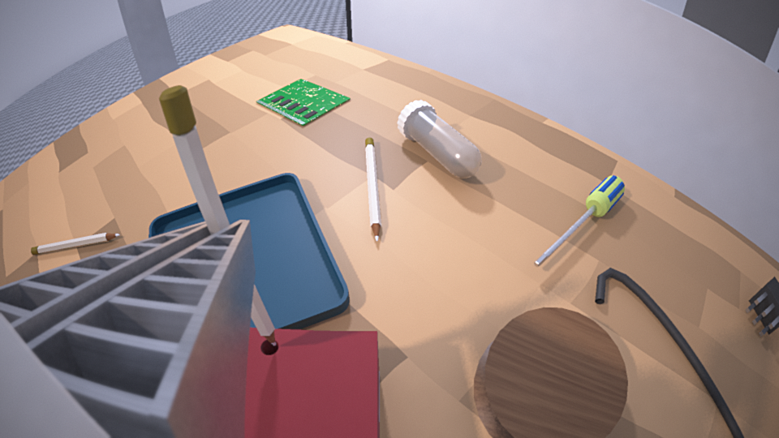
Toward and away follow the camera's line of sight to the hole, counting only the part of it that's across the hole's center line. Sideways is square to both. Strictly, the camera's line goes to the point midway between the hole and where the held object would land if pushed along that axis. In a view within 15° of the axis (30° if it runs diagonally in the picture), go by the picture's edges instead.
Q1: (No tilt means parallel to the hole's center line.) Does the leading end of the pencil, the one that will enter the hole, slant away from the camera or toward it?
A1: toward

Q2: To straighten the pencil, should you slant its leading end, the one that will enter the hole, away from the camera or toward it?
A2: away

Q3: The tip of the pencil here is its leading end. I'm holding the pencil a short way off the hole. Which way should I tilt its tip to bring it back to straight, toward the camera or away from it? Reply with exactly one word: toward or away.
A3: away

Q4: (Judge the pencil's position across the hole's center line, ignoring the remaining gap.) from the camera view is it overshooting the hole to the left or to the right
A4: to the right
